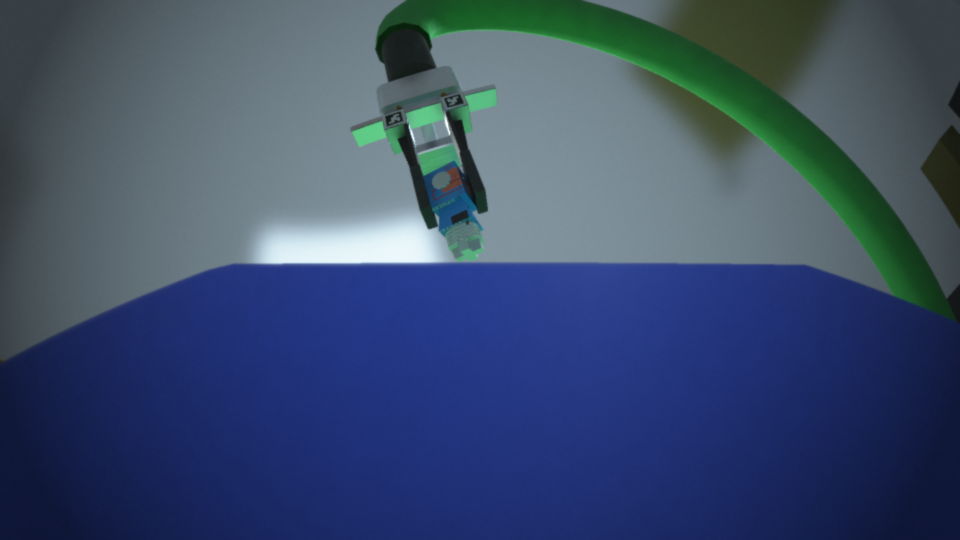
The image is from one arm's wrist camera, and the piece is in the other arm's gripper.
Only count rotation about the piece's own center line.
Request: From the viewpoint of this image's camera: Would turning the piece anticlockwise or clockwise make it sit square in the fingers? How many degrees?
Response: Clockwise, 14 degrees
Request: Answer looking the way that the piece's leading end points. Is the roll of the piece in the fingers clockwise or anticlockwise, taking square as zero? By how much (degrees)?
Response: Clockwise, 14 degrees
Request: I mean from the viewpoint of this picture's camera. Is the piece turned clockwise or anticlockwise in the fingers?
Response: Anticlockwise
